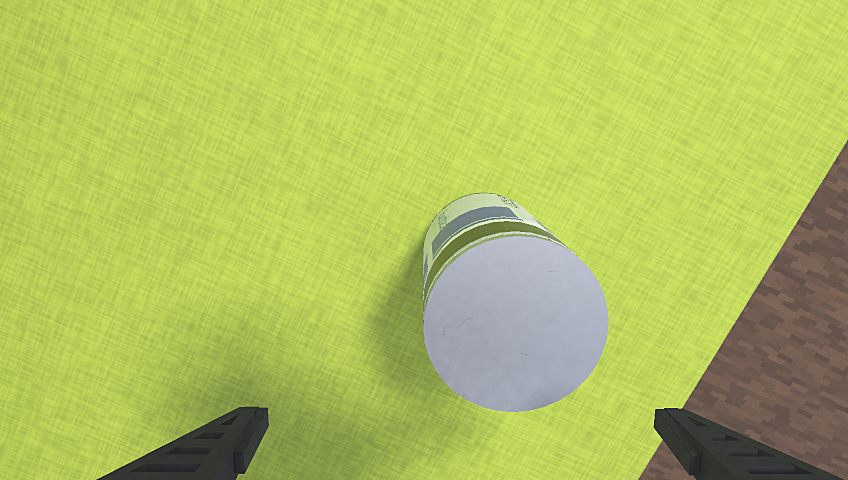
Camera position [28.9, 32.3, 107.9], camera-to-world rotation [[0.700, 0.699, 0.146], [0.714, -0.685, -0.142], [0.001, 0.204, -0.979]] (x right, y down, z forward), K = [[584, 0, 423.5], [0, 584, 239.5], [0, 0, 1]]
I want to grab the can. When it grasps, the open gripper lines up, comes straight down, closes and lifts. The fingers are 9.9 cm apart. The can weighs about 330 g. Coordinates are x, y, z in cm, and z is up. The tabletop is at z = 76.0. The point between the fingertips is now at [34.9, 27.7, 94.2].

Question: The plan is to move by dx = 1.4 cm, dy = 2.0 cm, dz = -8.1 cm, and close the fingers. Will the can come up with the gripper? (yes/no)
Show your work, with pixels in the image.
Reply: Open fingertips: [383, 301] and [636, 302]
Their height above the table: 10.0 cm
Way in: clear.
The fingers overlap it by 2.2 cm from their tips.
Width at the pads: 6.5 cm
Once gripped, the pads press on it head-on.
Weight: about 330 g
Center of mass: [495, 280], 0.2 cm horizontally from the middle of where it's gripped
The pads can hold that.
Answer: yes
